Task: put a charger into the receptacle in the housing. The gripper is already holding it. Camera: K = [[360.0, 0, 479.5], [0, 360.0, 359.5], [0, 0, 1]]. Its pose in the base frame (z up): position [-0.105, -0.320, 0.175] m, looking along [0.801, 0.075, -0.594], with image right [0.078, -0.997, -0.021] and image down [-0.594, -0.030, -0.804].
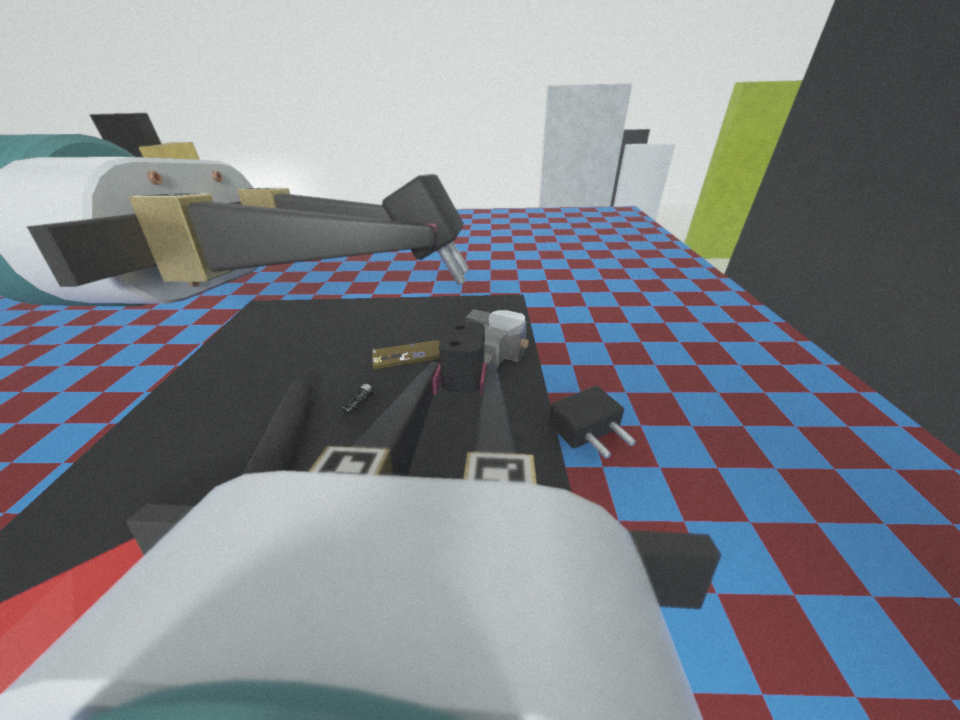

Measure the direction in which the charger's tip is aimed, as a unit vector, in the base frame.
[-0.11, -0.49, -0.87]
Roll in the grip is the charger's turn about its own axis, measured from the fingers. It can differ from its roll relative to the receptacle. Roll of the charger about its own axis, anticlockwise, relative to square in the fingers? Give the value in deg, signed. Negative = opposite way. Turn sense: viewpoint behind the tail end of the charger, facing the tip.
0
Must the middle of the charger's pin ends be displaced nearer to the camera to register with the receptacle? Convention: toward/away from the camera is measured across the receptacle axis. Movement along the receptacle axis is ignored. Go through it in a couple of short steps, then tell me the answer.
Tip at (464, 277), receptacle at (457, 335)
Gap along the axis ≈ 26.3 mm
Pushed straight in, it lands at (465, 330)
Its miss has a component of 5.1 px further from the camera
Scale that way ≈ 0.81 px/mm
Offset = 5.1 / 0.81 = 6.3 mm
Answer: Yes
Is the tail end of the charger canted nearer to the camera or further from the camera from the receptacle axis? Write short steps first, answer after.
If it were straight, the charger would be seen about 76° from end-on
It's seen about 79° from end-on
Its tail end leans 79 - 76 = 3° further from the camera, so its tip points nearer to the camera
Answer: Further
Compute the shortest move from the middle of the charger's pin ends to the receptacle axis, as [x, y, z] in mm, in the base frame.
[-6.6, 2.9, 1.1]
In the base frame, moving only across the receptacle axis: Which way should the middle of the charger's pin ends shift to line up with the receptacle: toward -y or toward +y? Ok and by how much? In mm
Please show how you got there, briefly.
Move to the right ≈ -3.8 mm, along [0.13, -0.99, -0.03]
Move further from the camera ≈ -6.3 mm, along [0.98, 0.14, -0.16]
y: -3.8 × -0.99 + -6.3 × 0.14 = 2.9 mm
Answer: +y, 2.9 mm
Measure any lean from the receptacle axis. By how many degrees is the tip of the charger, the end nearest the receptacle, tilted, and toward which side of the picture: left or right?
29° to the right
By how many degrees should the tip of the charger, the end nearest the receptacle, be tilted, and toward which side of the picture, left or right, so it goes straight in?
29° to the left
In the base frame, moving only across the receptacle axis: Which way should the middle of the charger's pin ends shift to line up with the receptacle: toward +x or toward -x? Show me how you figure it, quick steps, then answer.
Move to the right ≈ -3.8 mm, along [0.13, -0.99, -0.03]
Move further from the camera ≈ -6.3 mm, along [0.98, 0.14, -0.16]
x: -3.8 × 0.13 + -6.3 × 0.98 = -6.7 mm
Answer: -x
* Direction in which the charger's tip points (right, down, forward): [0.49, 0.78, 0.39]
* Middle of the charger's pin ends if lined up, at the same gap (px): (455, 280)
